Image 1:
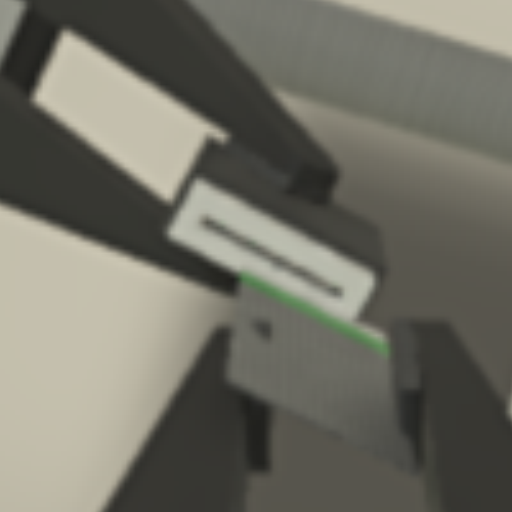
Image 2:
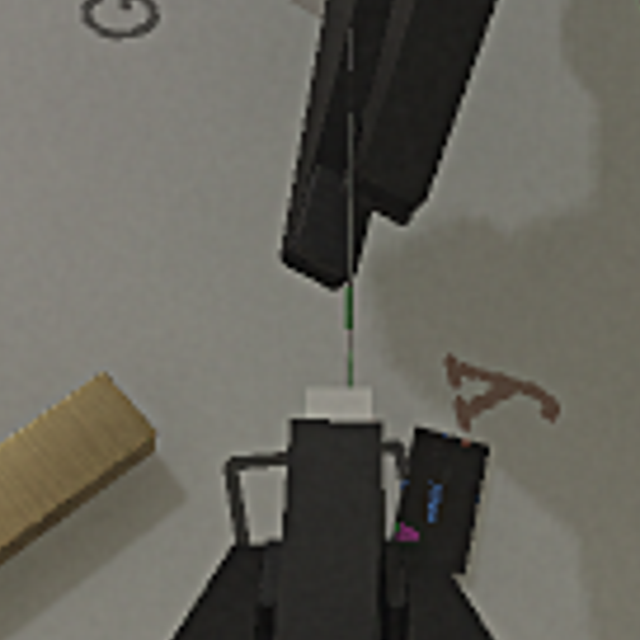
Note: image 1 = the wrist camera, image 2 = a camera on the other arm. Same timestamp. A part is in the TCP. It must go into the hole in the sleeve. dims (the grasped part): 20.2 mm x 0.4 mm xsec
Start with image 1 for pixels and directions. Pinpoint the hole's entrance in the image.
(272, 259)

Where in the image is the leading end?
(313, 300)

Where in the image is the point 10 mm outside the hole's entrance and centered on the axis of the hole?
(270, 277)

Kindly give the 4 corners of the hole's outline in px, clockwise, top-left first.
(204, 216), (344, 291), (339, 301), (198, 226)

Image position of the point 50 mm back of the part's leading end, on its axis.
(322, 418)

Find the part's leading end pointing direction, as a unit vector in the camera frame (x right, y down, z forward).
[-0.04, -0.24, 0.97]

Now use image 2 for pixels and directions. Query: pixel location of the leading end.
(348, 397)

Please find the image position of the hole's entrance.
(343, 444)

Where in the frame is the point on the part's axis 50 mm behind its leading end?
(352, 97)

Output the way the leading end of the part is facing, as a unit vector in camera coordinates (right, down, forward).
[-0.01, 0.92, -0.40]

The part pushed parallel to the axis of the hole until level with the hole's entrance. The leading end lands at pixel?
(345, 467)

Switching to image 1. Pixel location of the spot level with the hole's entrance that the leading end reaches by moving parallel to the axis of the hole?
(313, 280)

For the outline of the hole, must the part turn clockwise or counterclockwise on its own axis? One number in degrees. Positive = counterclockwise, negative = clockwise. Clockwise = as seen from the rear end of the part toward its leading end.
-1

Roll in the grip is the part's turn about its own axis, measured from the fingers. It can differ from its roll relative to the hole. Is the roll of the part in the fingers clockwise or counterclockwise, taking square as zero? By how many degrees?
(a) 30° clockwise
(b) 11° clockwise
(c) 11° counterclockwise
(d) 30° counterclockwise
a

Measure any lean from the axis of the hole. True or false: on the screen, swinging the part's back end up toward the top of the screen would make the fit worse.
True

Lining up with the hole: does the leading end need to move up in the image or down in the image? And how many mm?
Up, 3.0 mm

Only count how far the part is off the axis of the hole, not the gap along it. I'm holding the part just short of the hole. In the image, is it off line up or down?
down

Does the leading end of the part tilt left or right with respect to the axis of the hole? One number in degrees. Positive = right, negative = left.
-1
